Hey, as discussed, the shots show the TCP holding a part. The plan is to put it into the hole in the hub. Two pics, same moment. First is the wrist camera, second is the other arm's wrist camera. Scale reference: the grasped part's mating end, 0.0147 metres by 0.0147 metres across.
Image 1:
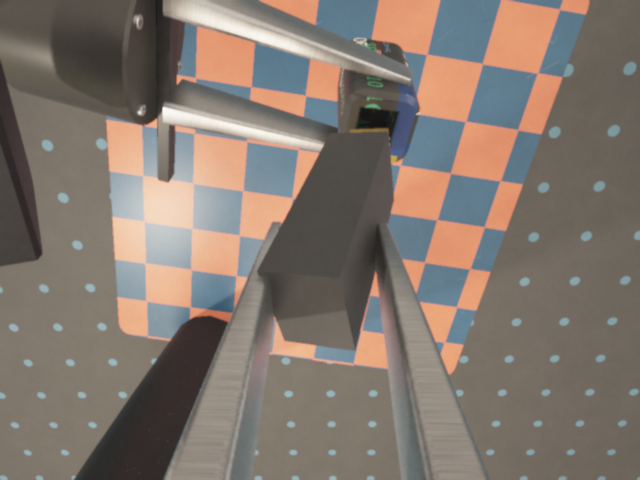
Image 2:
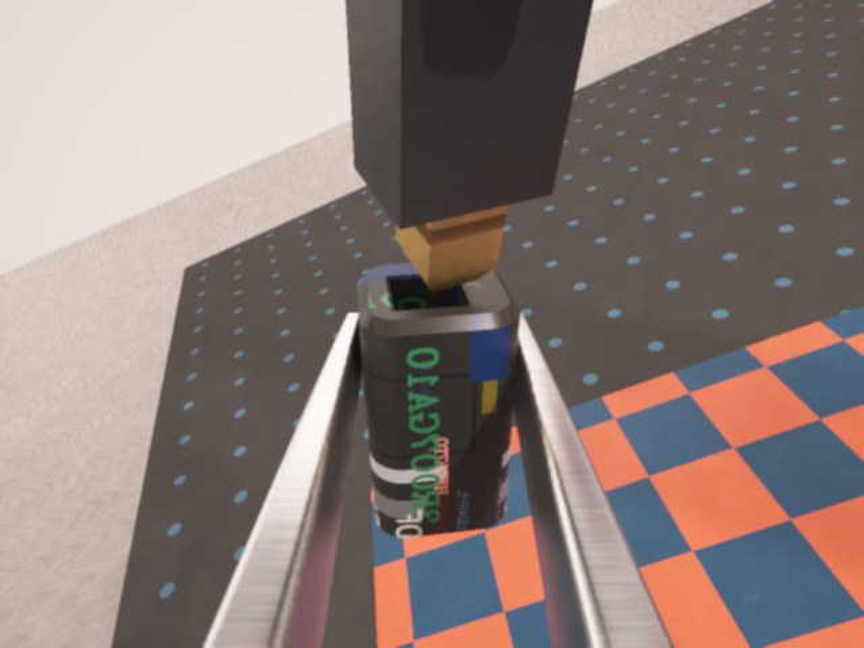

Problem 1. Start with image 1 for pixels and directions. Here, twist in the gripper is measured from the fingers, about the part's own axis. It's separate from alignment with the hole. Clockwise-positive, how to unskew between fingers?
+10.8°
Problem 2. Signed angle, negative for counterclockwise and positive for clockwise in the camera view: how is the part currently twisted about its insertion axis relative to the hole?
-18.0°
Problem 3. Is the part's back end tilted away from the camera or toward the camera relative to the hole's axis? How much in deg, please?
toward, 3.5°
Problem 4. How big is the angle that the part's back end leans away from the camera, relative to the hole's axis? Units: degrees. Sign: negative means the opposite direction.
-3.5
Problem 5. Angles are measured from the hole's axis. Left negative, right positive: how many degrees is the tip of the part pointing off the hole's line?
14.1°
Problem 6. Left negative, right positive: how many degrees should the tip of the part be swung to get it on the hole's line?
-14.1°
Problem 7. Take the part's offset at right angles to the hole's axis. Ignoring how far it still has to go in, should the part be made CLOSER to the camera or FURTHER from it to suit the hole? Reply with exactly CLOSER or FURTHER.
CLOSER
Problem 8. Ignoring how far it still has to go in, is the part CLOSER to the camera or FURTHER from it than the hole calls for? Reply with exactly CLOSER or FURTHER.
FURTHER
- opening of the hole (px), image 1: [375, 127]
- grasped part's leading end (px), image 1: [373, 140]
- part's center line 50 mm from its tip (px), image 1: [343, 219]
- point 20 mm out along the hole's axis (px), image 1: [379, 155]
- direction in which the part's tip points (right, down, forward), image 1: [0.28, -0.66, 0.69]
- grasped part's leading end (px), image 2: [444, 270]
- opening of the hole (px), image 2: [428, 289]
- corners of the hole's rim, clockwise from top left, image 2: [388, 277], [458, 272], [471, 304], [394, 309]
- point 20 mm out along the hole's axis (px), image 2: [426, 193]
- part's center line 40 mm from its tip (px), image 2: [460, 62]
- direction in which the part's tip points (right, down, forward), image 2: [-0.04, 0.72, 0.69]
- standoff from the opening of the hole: 4 mm
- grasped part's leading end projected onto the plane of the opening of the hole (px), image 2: [444, 289]
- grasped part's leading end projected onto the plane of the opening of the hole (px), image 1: [372, 134]
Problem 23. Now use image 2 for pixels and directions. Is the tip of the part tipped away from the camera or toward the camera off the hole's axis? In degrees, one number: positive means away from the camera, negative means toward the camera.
14.1
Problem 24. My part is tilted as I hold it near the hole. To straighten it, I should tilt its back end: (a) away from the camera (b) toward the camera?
a
